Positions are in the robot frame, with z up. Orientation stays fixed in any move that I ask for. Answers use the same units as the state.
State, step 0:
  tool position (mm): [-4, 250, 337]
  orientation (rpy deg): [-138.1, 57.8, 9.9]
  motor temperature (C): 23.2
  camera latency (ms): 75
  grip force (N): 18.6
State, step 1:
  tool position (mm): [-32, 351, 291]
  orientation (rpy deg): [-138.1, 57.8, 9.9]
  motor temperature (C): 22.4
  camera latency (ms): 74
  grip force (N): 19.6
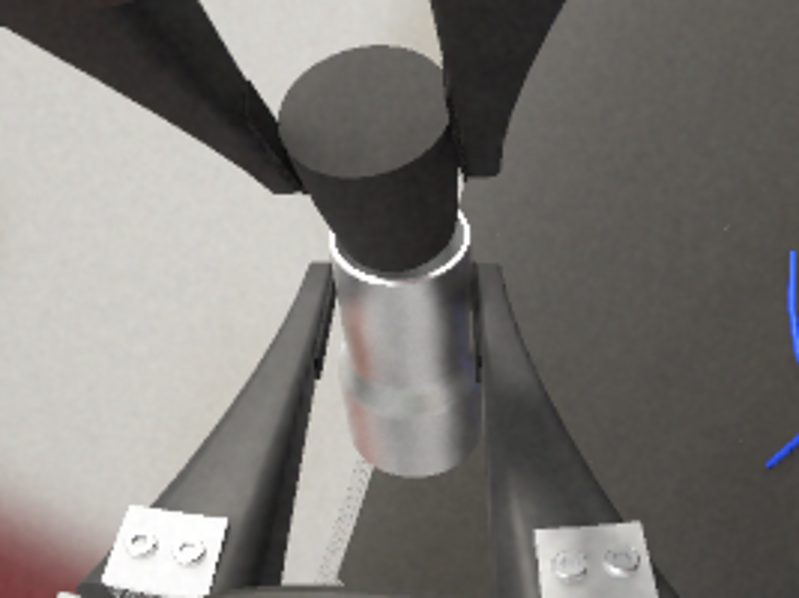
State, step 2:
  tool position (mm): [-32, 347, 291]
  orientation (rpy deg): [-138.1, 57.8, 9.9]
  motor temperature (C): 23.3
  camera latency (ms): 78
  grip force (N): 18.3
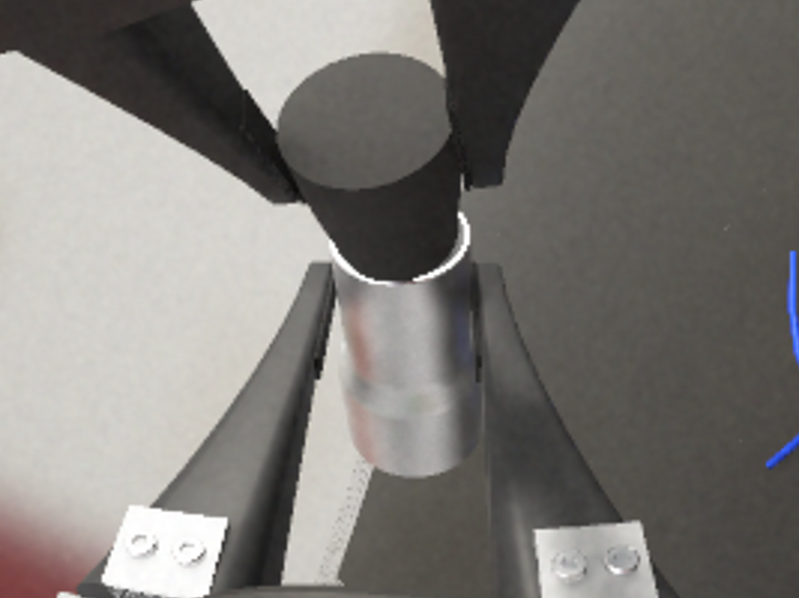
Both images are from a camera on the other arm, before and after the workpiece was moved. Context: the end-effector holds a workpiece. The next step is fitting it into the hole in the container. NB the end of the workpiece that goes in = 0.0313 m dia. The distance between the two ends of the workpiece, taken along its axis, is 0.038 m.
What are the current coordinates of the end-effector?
[-32, 347, 291]
